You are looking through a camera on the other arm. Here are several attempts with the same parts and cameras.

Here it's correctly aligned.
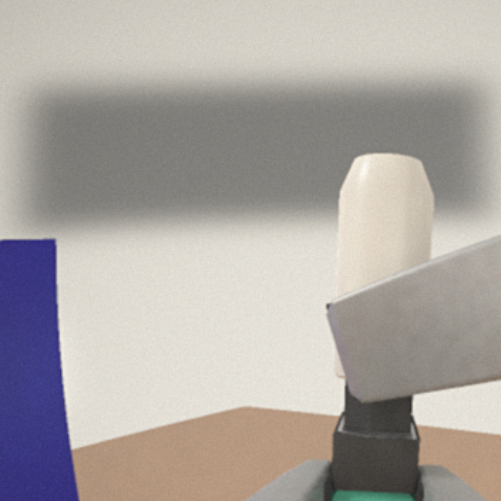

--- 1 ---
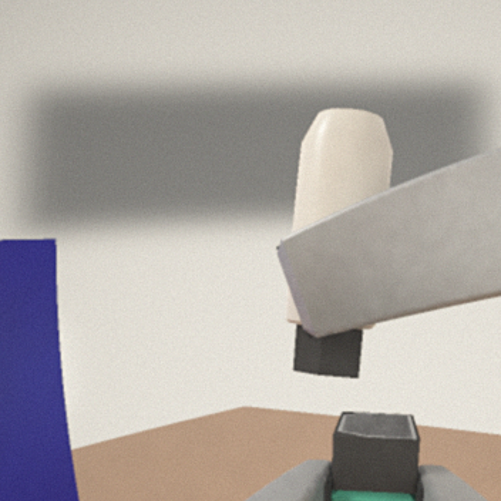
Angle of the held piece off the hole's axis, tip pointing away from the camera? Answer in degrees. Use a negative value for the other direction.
2
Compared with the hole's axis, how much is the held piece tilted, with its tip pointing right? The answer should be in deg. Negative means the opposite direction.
-3
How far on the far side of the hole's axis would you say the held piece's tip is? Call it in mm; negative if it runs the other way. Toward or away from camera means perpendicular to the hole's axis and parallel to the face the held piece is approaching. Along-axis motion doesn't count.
3
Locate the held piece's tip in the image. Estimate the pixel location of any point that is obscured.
(326, 368)
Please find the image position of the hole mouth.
(377, 424)

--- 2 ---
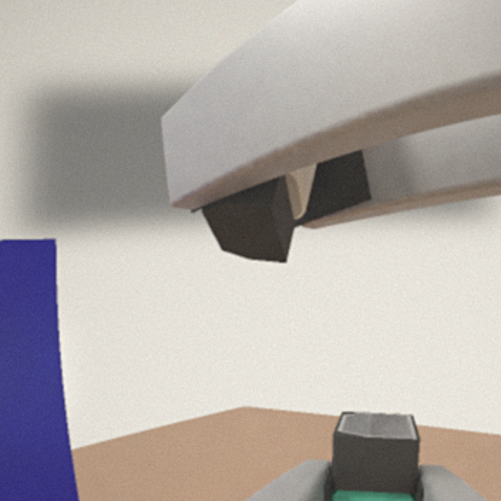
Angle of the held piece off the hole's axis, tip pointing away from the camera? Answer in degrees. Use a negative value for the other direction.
-20
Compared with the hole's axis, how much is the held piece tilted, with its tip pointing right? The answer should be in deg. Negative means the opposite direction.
-8
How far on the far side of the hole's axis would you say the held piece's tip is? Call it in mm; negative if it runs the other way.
-9
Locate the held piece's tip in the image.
(244, 235)
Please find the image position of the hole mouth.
(377, 424)

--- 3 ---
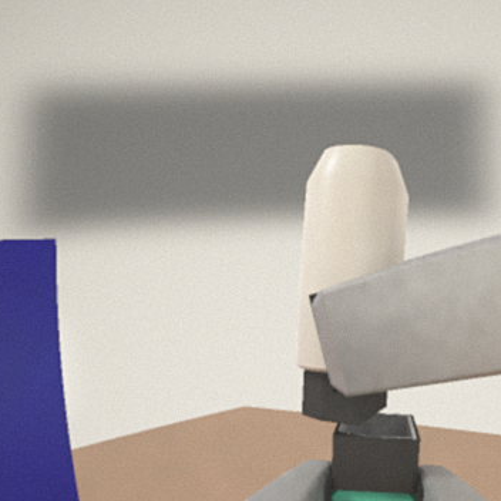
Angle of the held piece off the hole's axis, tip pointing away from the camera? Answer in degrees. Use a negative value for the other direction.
0
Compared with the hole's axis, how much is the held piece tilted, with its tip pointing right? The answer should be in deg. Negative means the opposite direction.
-2
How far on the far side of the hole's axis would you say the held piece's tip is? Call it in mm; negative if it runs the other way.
0
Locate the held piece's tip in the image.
(344, 412)
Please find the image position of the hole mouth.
(377, 424)

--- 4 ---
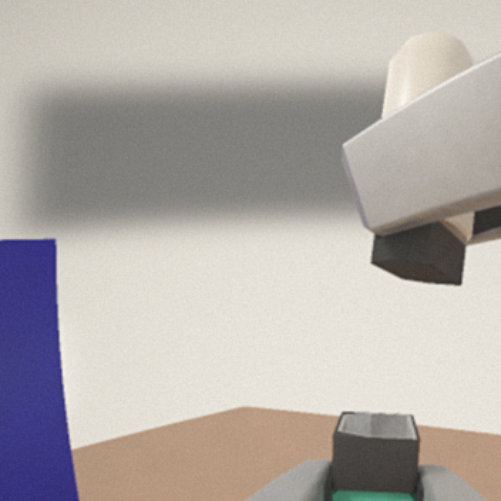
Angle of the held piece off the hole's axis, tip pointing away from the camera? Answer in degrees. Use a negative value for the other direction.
-6
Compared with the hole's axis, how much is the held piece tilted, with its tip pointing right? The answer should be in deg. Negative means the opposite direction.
-5
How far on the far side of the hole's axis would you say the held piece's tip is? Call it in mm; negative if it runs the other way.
0
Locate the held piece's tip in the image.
(415, 273)
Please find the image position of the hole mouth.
(377, 424)

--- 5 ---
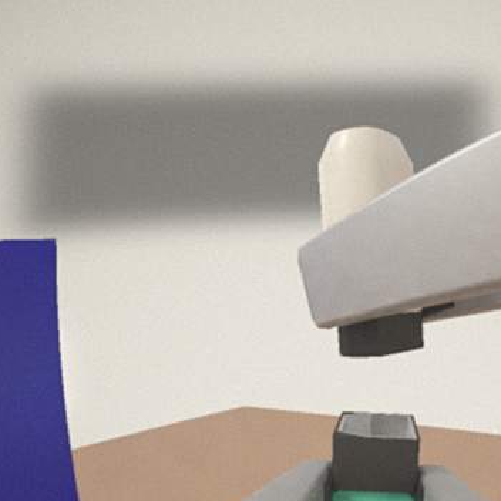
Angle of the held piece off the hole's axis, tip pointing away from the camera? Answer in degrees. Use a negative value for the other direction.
0
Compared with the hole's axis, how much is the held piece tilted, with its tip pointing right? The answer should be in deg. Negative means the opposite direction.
6
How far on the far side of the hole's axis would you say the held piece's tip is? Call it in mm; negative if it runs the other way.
17
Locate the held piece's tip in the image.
(379, 352)
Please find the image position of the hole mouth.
(377, 424)

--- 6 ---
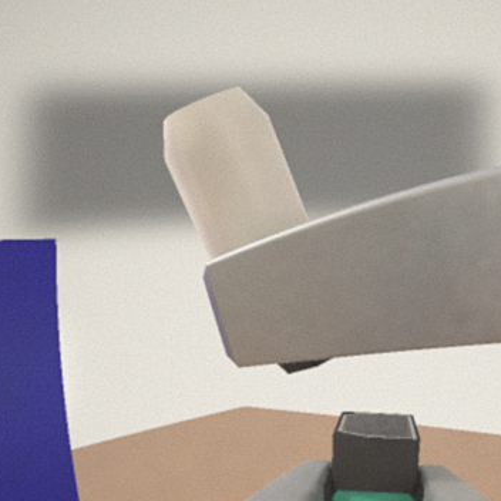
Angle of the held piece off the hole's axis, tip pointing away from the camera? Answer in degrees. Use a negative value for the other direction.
23
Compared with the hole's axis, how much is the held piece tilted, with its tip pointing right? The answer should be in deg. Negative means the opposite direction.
21
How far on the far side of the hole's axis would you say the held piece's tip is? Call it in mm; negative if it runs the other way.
1
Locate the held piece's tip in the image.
(303, 348)
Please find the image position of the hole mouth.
(377, 424)

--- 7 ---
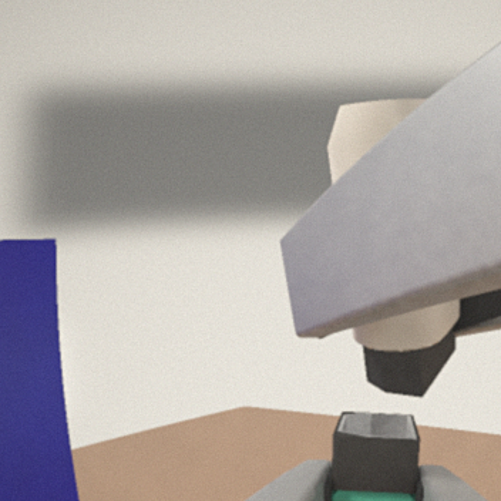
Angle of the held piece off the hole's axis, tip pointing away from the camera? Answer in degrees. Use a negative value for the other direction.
21
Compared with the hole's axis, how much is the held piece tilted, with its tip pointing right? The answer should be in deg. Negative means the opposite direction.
7
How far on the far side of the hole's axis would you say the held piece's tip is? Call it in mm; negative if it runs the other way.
0
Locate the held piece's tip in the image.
(410, 369)
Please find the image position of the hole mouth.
(377, 424)
